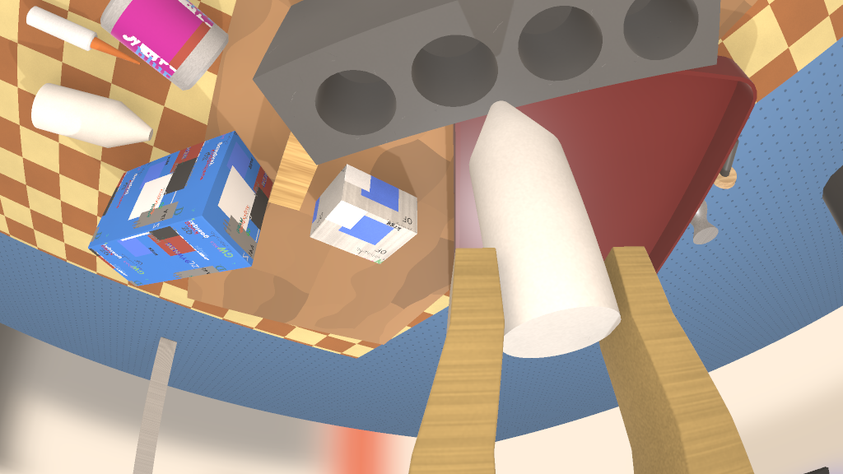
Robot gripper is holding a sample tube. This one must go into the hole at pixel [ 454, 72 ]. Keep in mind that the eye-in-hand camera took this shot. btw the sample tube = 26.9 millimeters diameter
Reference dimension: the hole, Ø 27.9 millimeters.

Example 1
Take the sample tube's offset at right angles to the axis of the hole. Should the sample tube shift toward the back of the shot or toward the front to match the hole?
Toward the front
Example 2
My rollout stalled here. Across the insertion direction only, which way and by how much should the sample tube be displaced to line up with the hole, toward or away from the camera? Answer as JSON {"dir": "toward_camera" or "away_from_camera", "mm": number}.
{"dir": "toward_camera", "mm": 9.9}
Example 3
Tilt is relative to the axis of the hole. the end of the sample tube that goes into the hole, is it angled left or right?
left
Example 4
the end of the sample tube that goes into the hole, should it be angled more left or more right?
right
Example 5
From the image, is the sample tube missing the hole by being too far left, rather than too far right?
No
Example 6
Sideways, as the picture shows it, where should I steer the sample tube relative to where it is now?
Further left
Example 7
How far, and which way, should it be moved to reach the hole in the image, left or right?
12.0 mm left
